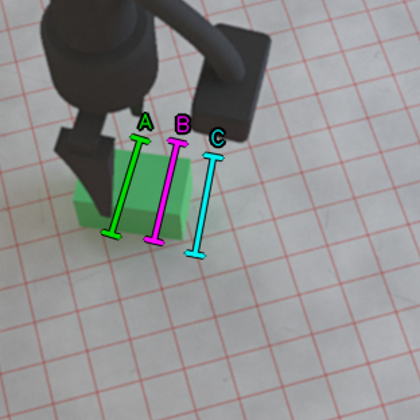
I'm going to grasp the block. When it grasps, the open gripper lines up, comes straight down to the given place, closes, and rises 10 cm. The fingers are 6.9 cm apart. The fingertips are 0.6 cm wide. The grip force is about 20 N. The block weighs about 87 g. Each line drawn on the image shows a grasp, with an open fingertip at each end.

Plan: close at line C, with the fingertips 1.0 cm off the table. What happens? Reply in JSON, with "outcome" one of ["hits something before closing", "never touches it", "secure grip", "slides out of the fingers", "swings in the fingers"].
{"outcome": "never touches it"}
